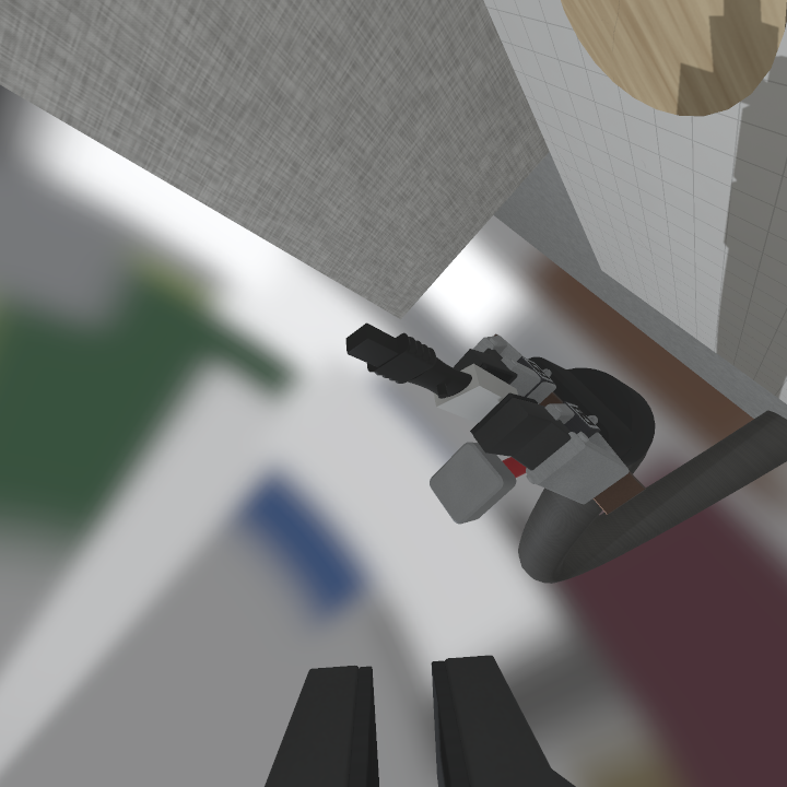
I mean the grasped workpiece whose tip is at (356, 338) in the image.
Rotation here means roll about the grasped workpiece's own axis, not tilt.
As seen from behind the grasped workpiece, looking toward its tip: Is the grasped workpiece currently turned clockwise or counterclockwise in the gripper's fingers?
Counterclockwise
